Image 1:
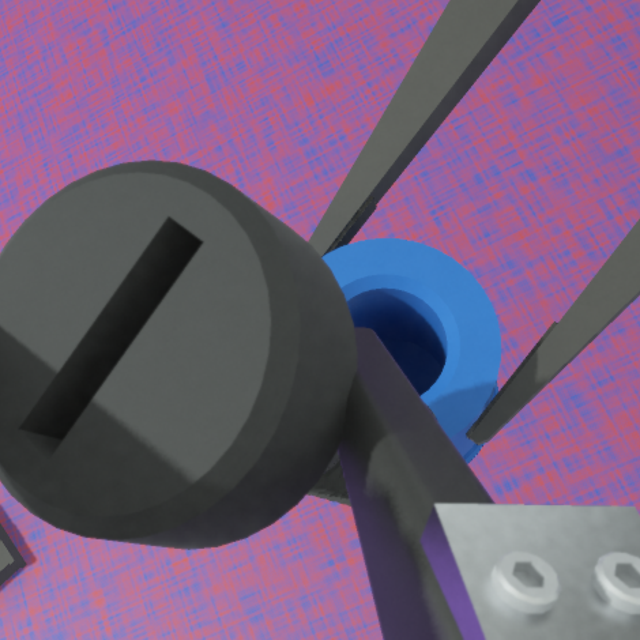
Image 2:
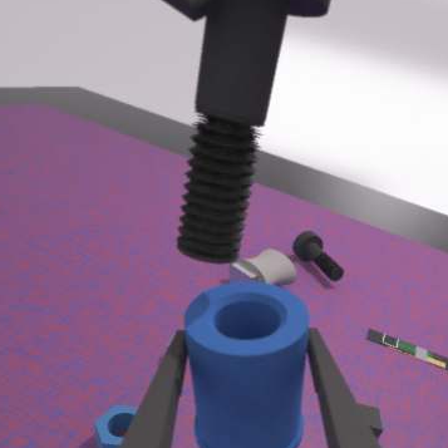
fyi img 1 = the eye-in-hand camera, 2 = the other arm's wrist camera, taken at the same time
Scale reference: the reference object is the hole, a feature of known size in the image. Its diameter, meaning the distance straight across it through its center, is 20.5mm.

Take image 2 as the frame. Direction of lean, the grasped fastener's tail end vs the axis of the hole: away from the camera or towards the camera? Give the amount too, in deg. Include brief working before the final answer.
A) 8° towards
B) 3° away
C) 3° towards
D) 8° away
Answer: If it were straight, the grasped fastener would be seen about 63° from end-on
It's seen about 71° from end-on
Its tail end leans 71 - 63 = 8° away from the camera, so its leading end points towards the camera
Final answer: D

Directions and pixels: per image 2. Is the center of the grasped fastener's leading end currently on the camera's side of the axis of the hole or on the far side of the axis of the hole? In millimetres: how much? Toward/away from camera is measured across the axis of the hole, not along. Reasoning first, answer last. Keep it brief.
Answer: Leading end at [207, 252], hole at [247, 314]
Gap along the axis ≈ 13.0 mm
Pushed straight in, it lands at [210, 288]
Its miss has a component of 27.8 px away from the camera
Scale that way ≈ 1.78 px/mm
Offset = 27.8 / 1.78 = 15.6 mm
Final answer: 15.6 mm to the far side

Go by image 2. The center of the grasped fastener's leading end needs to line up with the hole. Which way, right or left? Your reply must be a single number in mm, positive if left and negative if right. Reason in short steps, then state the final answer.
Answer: Leading end at [207, 252], hole at [247, 314]
Gap along the axis ≈ 13.0 mm
Pushed straight in, it lands at [210, 288]
Its miss has a component of 35.0 px left
Scale that way ≈ 3.2 px/mm
Offset = 35.0 / 3.2 = 10.9 mm
Final answer: -10.9

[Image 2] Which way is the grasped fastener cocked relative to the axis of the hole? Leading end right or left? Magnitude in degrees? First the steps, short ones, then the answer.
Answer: Leading end at [207, 252]
50 mm back along its center line: [238, 67]
If it were straight, that would be at [192, 62]
The difference has a component of 45.9 px right
At about 4.09 px/mm, that's 45.9 / 4.09 = 11.2 mm
Its tail end leans asin(11.2 / 50) = 13° that way, so its leading end points left
Final answer: 13° left
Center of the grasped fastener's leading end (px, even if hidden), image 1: [383, 447]
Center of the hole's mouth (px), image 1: [384, 343]
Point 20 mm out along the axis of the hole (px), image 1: [379, 317]
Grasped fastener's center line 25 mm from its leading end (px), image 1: [324, 424]
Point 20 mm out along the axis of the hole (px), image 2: [245, 254]
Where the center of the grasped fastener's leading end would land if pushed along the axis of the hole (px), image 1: [386, 456]

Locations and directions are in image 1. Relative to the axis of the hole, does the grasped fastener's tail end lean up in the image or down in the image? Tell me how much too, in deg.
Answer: 1° up

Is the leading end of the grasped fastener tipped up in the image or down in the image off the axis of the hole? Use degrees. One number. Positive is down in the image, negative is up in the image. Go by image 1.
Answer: 1
